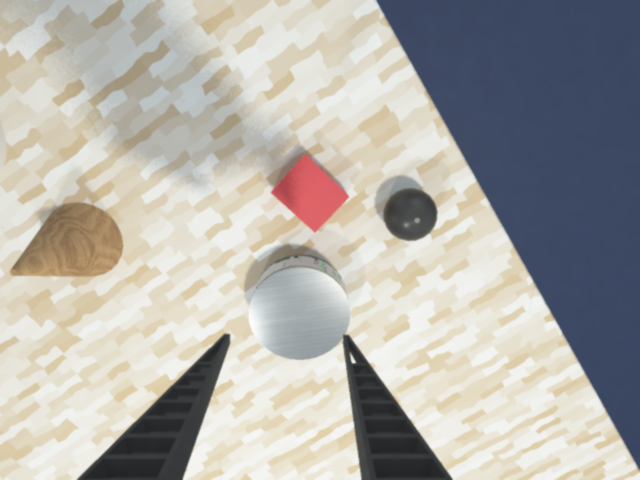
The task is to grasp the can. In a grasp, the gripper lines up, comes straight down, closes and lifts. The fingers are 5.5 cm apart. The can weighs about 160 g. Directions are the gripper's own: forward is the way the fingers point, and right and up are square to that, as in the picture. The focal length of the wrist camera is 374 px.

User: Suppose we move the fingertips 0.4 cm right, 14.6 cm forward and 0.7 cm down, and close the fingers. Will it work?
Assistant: No.

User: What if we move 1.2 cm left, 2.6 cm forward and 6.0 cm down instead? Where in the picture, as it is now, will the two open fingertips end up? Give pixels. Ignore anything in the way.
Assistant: (222, 404) and (314, 405)

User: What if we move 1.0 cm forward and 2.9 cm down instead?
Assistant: (236, 377) and (339, 378)
